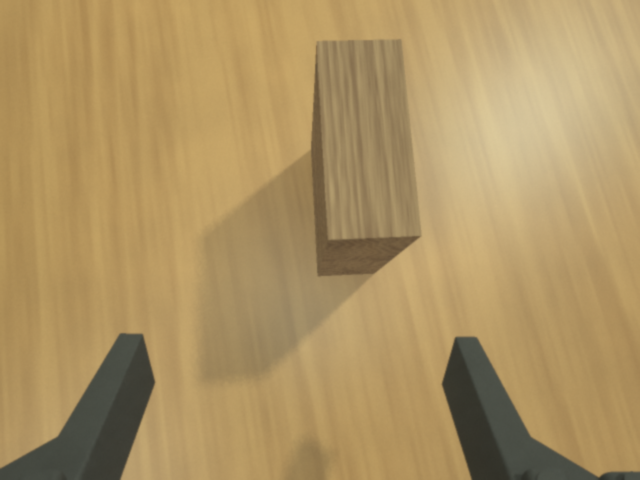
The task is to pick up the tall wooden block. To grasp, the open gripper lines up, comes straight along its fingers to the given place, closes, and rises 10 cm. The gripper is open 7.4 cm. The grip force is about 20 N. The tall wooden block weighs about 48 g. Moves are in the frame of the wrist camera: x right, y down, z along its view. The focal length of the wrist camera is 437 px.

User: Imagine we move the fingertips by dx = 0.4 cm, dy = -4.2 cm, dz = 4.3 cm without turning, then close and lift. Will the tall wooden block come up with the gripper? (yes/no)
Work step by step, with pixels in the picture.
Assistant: Open fingertips: (211, 201) and (424, 206)
Their height above the table: 2.2 cm
Way in: clear.
The fingers overlap it by 4.0 cm from their tips.
Width at the pads: 2.3 cm
Once gripped, the pads press on it head-on.
Weight: about 48 g
Center of mass: (351, 180)
The pads can hold that.
Answer: yes
